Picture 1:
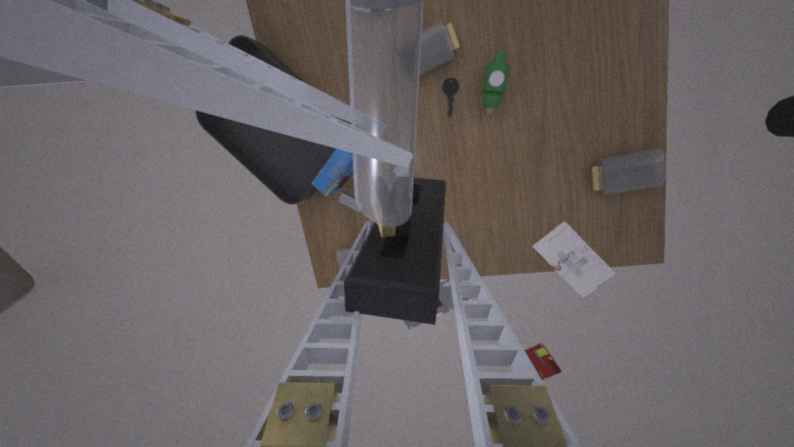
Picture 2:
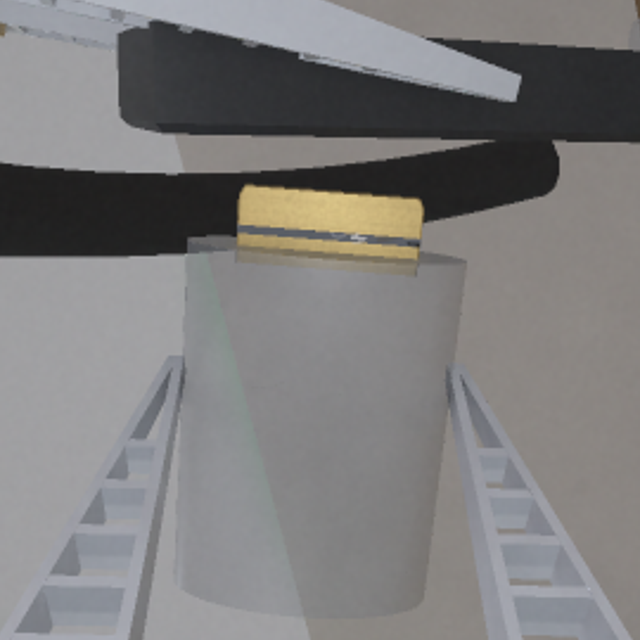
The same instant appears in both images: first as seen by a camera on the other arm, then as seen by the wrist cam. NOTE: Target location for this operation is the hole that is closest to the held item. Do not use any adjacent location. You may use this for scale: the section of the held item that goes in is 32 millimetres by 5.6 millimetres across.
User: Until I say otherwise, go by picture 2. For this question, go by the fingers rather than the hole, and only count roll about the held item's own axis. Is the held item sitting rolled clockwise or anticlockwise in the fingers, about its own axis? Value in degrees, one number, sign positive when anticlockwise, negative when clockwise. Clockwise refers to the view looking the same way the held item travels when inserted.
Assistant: 1
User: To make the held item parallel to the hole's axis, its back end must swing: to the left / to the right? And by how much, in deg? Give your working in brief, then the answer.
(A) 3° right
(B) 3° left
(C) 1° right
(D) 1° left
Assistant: Leading end at (332,191)
50 mm back along its center line: (309,459)
If it were straight, that would be at (321,458)
The difference has a component of 11.8 px to the left
At about 5.25 px/mm, that's 11.8 / 5.25 = 2.2 mm
Its back end leans asin(2.2 / 50) = 3° that way, so its leading end points to the right
Answer: A
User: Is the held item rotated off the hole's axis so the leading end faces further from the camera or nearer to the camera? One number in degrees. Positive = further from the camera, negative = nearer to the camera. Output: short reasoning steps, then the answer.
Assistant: Leading end at (332,191)
50 mm back along its center line: (309,459)
If it were straight, that would be at (321,458)
The difference has a component of 2.3 px nearer to the camera
At about 2.03 px/mm, that's 2.3 / 2.03 = 1.1 mm
Its back end leans asin(1.1 / 50) = 1° that way, so its leading end points further from the camera
Answer: 1
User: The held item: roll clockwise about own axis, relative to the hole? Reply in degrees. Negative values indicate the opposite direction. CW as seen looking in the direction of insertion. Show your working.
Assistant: Across its leading end, its midline runs from (245,184) to (419,198)
Matched to the hole, that would run from (248,187) to (410,195)
So it's rolled about 21° anticlockwise
Answer: -21
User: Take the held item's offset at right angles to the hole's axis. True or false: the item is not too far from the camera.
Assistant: True
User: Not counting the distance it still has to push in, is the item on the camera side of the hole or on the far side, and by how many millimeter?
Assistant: On the camera side, 7.7 mm.
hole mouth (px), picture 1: (398,235)
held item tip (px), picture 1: (382,218)
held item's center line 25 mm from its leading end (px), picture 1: (382,162)
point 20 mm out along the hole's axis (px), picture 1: (399,194)
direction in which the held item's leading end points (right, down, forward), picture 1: [-0.03, 0.87, 0.50]
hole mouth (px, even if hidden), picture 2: (337,134)
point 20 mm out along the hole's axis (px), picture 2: (332,246)
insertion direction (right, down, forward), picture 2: [0.03, -0.95, -0.30]
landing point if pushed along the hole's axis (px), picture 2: (334,135)
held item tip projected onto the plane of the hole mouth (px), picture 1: (381,237)
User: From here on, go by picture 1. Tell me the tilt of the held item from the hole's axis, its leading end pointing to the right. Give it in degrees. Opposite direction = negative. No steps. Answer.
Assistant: 1
